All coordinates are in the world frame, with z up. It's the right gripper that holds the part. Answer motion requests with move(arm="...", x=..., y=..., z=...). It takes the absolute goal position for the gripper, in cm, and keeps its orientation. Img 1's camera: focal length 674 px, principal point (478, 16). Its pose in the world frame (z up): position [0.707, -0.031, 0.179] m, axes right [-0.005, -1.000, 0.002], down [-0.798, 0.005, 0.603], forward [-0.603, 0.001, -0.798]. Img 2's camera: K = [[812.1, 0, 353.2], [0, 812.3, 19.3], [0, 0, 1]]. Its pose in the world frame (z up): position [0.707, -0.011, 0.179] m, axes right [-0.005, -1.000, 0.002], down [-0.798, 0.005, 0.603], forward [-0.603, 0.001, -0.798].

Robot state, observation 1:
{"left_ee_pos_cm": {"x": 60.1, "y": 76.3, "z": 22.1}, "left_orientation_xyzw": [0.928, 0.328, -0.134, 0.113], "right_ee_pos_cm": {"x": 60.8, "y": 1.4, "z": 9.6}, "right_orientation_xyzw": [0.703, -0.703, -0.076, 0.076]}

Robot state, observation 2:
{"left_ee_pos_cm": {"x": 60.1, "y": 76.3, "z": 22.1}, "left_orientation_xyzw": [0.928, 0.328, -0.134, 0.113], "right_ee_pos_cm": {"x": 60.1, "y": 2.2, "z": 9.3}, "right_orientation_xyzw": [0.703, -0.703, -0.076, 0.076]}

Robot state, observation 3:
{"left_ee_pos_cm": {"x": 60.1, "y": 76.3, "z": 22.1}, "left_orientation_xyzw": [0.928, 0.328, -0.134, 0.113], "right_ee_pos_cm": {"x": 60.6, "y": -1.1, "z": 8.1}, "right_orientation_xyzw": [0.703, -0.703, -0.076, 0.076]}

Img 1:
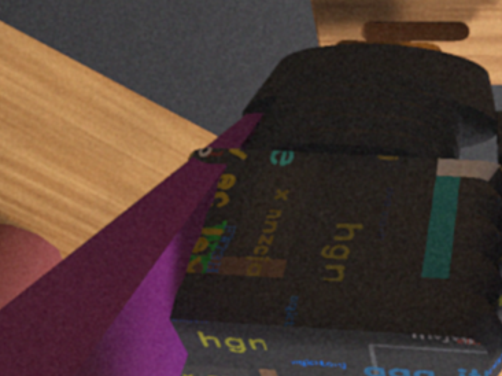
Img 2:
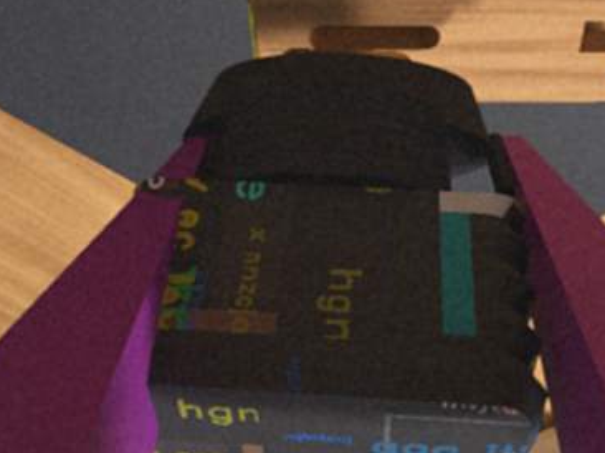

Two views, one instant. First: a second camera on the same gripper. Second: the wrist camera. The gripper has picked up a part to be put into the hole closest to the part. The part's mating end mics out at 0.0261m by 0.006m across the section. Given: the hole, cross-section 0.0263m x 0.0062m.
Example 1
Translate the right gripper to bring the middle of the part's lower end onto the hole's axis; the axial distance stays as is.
move(arm="right", x=60.6, y=-1.6, z=8.1)
